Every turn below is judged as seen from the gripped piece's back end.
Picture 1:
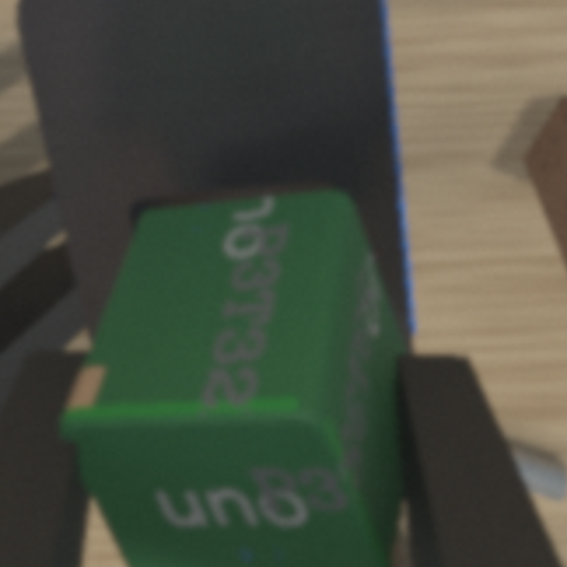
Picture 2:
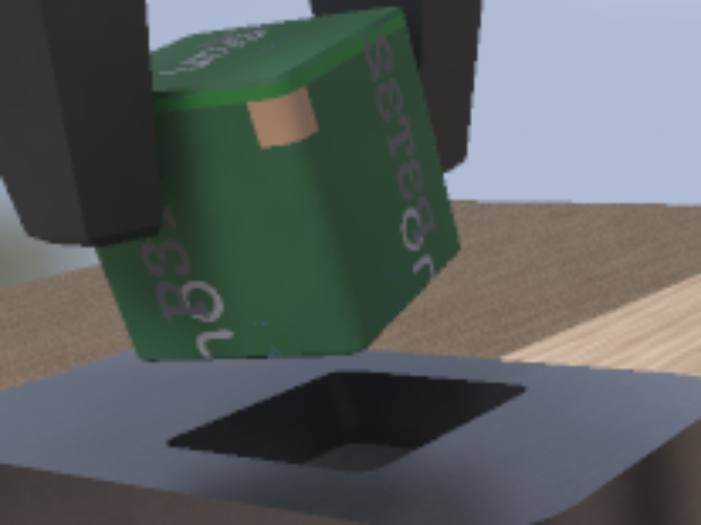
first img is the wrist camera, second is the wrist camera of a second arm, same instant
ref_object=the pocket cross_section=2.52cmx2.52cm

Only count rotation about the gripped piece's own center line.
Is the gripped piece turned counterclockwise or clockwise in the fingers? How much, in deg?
Counterclockwise, 19.1°

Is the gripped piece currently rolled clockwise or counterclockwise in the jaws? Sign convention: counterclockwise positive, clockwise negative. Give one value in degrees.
19.1
